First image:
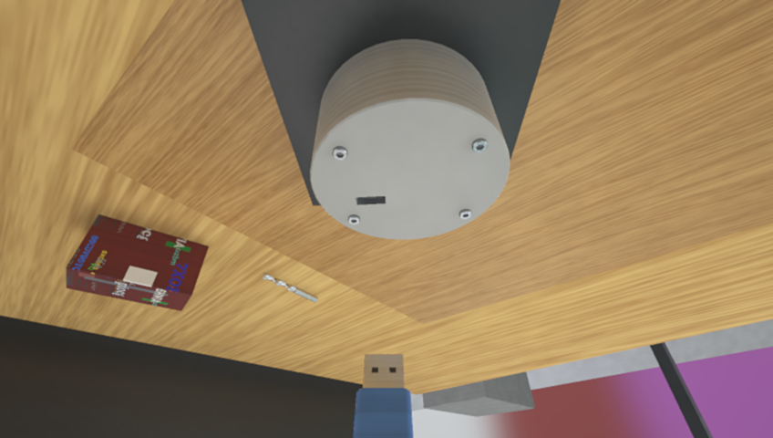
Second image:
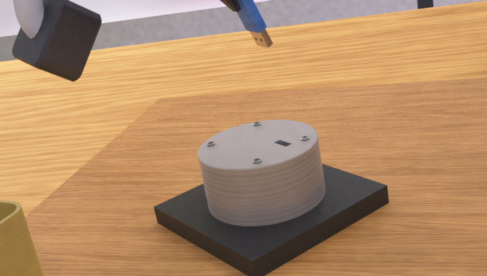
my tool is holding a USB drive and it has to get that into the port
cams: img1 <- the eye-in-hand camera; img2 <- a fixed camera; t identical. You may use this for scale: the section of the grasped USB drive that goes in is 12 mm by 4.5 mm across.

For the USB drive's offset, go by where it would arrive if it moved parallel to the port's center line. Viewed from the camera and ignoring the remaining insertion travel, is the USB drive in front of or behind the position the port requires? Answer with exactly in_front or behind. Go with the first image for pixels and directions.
behind
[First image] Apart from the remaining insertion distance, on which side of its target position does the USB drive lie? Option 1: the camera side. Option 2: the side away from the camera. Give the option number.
2
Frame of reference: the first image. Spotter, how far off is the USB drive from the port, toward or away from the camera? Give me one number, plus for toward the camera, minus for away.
-1.8 mm
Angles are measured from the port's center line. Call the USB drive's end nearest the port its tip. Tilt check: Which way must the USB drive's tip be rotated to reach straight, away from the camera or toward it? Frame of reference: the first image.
The tip must be rotated 21° toward the camera.
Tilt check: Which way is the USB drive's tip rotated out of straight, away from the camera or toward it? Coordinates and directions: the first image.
The tip is rotated 21° away from the camera.
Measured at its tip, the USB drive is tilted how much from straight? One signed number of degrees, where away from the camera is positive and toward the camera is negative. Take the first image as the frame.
+21°
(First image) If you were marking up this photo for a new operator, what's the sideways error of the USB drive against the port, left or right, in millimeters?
Right, 4.5 mm
